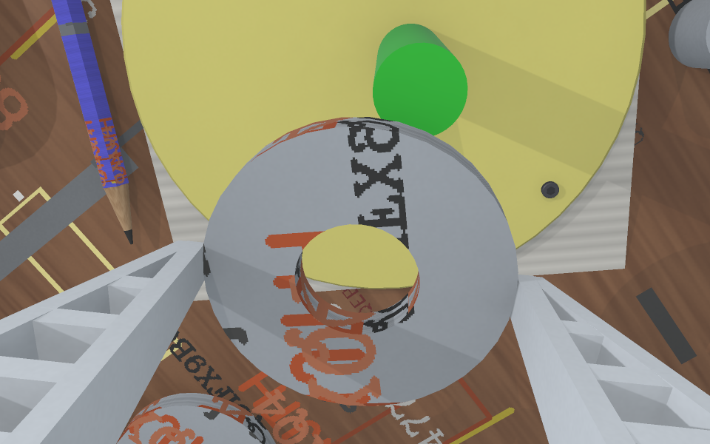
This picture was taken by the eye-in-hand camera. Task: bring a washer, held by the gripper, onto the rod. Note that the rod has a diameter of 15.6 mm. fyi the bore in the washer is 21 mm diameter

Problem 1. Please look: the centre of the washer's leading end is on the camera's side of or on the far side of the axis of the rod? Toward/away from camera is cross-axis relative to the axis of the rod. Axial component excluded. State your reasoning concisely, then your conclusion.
Leading end at (360, 262), rod at (419, 92)
Gap along the axis ≈ 4.8 mm
Pushed straight on, it lands at (361, 250)
Its miss has a component of 157.6 px away from the camera
Scale that way ≈ 5.42 px/mm
Offset = 157.6 / 5.42 = 29.1 mm
=> far side

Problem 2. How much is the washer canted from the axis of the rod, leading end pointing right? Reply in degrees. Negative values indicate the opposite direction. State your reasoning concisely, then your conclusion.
Leading end at (360, 262)
10 mm back along its center line: (355, 291)
If it were straight, that would be at (357, 290)
The difference has a component of 2.3 px left
At about 6.15 px/mm, that's 2.3 / 6.15 = 0.4 mm
Its rear end leans asin(0.4 / 10) = 2° that way, so its leading end points right
=> 2

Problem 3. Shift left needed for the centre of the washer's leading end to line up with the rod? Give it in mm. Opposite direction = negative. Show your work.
Leading end at (360, 262), rod at (419, 92)
Gap along the axis ≈ 4.8 mm
Pushed straight on, it lands at (361, 250)
Its miss has a component of 59.6 px left
Scale that way ≈ 5.7 px/mm
Offset = 59.6 / 5.7 = 10.5 mm
=> -10.5

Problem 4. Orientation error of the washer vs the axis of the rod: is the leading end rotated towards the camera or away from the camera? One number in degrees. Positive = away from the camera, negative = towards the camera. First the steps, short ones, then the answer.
If it were straight, the washer would be seen about 27° from end-on
It's seen about 28° from end-on
Its rear end leans 28 - 27 = 1° away from the camera, so its leading end points towards the camera
=> -1
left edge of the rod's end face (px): (372, 93)
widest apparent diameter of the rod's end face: 97 px
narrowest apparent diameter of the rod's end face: 93 px
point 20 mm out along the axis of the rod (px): (427, 119)
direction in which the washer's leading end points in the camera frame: [0.09, -0.40, 0.91]
